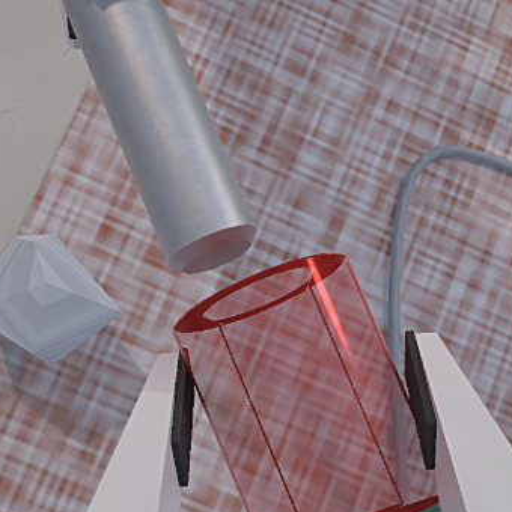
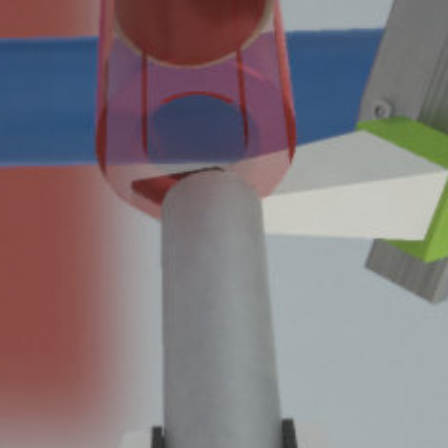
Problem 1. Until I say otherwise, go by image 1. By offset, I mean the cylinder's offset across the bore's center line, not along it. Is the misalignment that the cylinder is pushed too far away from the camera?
No

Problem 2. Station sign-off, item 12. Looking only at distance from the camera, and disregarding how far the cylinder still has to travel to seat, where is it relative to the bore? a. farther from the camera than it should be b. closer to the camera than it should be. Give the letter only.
b

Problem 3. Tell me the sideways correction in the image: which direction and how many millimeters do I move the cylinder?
Right, 3.1 mm

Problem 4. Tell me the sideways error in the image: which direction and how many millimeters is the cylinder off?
Left, 3.1 mm
